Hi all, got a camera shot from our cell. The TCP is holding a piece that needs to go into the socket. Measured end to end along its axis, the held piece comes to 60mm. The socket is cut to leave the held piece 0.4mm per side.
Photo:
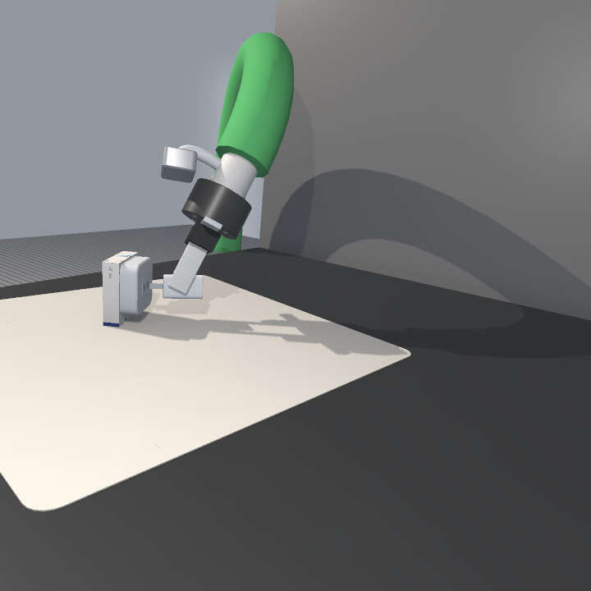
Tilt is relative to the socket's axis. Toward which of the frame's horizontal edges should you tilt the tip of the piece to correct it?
Toward the top edge

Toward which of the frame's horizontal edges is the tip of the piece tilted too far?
Toward the bottom edge

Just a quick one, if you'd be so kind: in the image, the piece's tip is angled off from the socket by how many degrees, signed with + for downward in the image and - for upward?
+4°

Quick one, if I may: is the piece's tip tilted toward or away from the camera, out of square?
Toward

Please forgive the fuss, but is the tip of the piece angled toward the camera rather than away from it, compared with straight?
Yes
